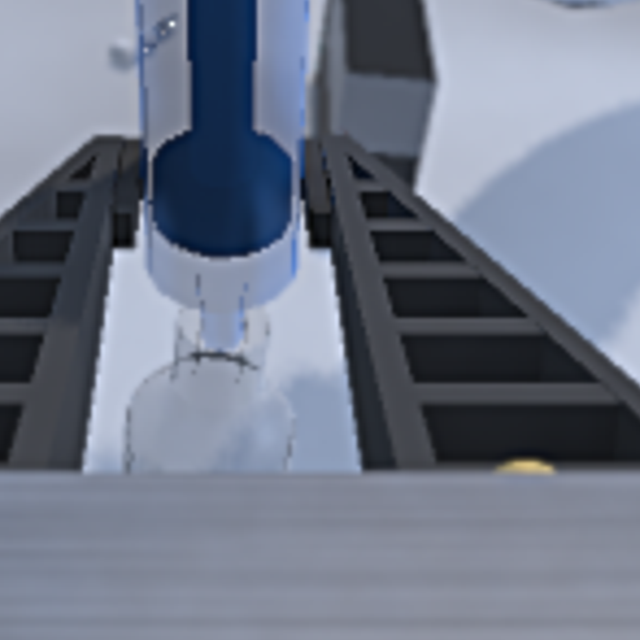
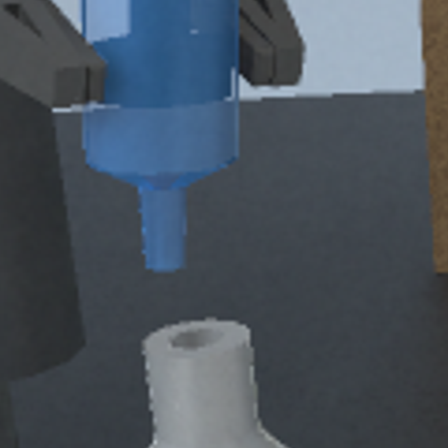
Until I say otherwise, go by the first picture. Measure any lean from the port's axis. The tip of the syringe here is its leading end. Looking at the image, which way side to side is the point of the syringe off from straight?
Right
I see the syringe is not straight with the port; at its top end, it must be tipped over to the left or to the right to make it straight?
It must be tipped to the right.
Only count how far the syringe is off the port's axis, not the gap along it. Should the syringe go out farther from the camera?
Yes
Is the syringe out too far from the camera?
No
